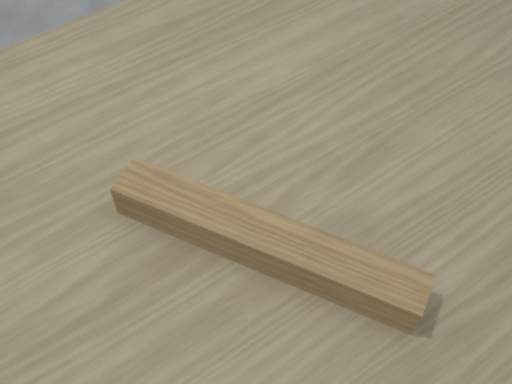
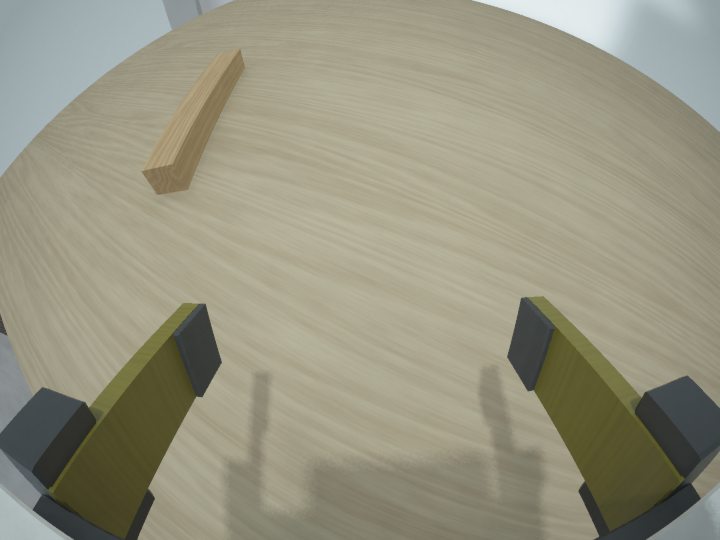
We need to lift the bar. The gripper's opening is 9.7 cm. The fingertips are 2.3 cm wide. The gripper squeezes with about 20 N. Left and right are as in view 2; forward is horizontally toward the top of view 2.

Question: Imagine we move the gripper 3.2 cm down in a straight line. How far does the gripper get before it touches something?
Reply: All the way
